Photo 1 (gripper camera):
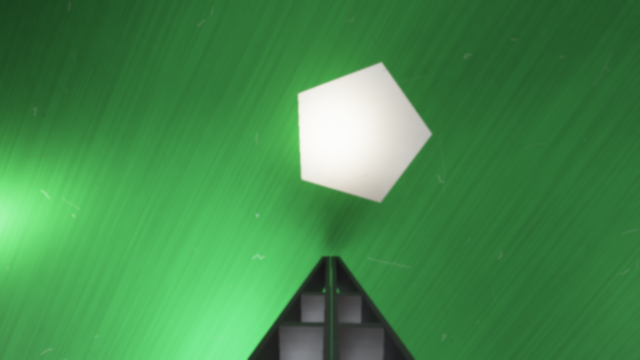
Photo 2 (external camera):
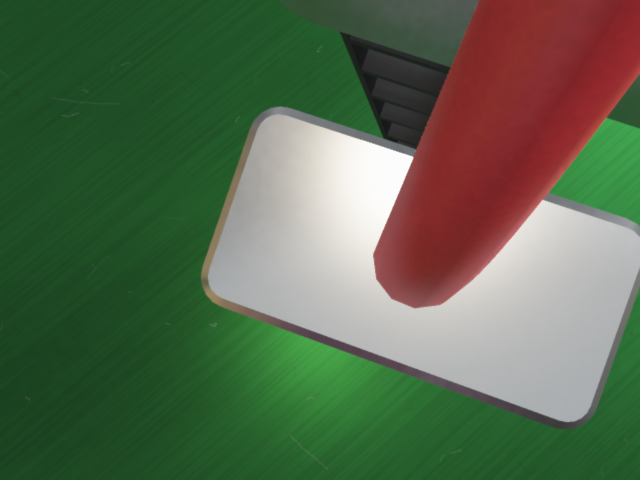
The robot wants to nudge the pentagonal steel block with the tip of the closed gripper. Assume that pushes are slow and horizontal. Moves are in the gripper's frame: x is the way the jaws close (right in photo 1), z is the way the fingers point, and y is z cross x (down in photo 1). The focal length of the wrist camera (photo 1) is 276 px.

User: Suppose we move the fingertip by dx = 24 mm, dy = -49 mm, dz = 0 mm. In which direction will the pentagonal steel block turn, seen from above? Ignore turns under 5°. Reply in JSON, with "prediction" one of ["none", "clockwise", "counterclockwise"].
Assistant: {"prediction": "counterclockwise"}

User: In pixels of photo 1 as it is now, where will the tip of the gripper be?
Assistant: [404, 132]
